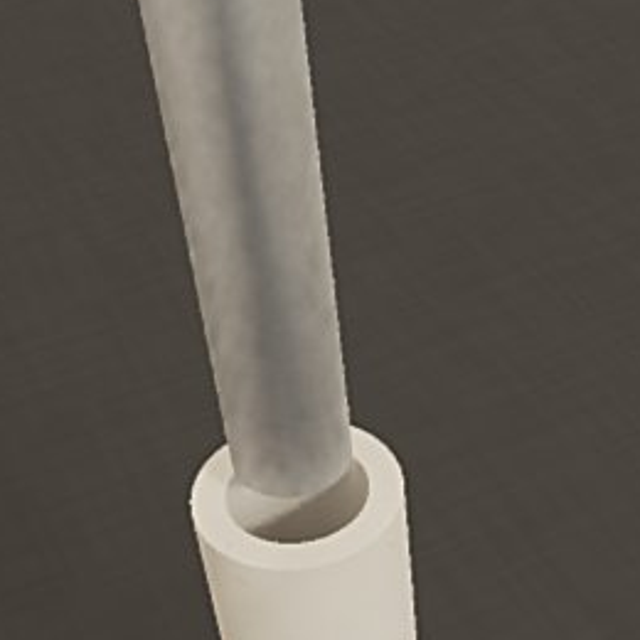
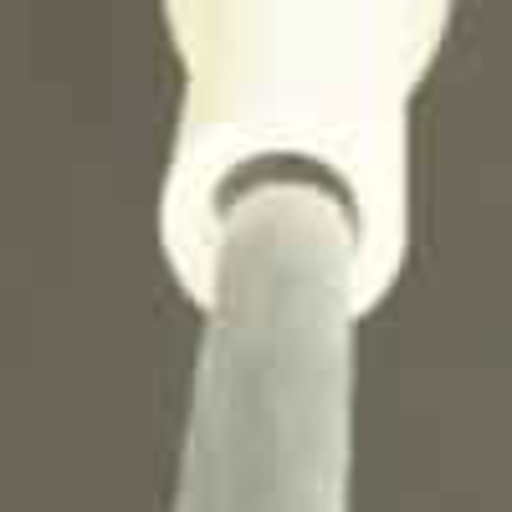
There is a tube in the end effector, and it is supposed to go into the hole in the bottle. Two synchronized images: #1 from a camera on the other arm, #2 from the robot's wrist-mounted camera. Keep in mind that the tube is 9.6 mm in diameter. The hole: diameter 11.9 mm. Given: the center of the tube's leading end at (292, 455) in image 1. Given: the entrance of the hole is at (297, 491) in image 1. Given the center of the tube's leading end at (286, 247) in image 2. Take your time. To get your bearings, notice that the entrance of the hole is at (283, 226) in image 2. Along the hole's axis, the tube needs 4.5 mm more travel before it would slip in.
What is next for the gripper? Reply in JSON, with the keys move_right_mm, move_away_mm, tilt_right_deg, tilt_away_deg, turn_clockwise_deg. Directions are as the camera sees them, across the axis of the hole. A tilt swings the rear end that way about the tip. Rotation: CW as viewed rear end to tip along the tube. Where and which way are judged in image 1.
{"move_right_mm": 0.0, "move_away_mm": 0.4, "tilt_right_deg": 0, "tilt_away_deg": 0, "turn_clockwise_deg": 0}
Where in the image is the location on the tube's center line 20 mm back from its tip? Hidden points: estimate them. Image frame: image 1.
(259, 248)
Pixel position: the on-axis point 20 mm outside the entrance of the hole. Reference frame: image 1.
(267, 296)
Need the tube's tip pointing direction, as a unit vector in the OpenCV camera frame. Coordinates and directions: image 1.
[0.01, 0.69, 0.72]
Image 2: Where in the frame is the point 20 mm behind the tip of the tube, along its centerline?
(275, 367)
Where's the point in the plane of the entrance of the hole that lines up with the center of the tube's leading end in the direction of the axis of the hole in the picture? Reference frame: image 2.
(288, 223)
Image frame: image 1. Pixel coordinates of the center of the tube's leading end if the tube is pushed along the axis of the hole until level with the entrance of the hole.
(298, 494)
